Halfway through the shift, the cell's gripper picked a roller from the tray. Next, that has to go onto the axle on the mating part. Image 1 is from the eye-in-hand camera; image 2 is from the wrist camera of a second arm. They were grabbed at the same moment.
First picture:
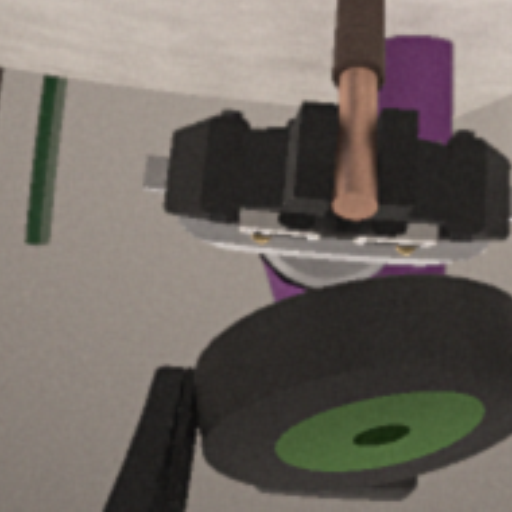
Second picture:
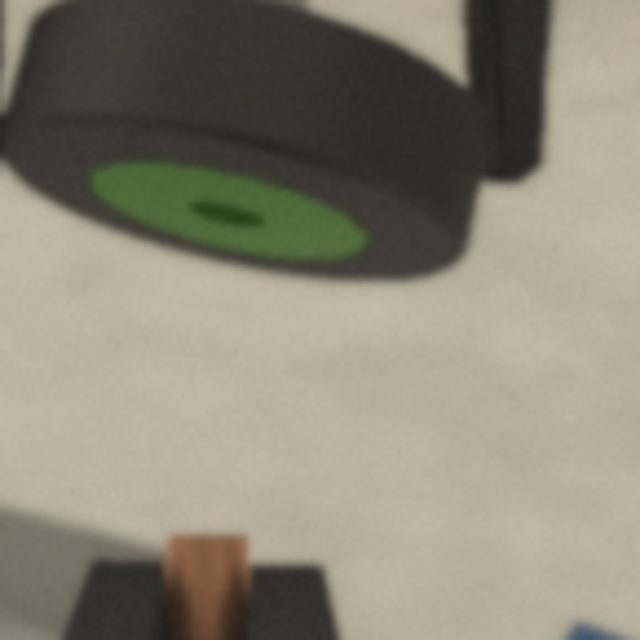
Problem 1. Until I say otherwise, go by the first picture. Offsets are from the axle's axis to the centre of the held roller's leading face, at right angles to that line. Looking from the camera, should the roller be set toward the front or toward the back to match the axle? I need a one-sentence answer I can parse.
It should be set toward the back.

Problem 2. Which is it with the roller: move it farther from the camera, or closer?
Move it farther from the camera, 3.0 mm.

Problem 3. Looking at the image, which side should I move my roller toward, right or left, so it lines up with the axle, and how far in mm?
Left, 1.3 mm

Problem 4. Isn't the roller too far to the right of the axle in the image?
Yes

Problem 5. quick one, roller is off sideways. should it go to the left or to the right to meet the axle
to the left

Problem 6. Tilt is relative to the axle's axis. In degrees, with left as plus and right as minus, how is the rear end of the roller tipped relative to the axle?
-12°

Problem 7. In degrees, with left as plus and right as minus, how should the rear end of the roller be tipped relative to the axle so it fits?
+12°
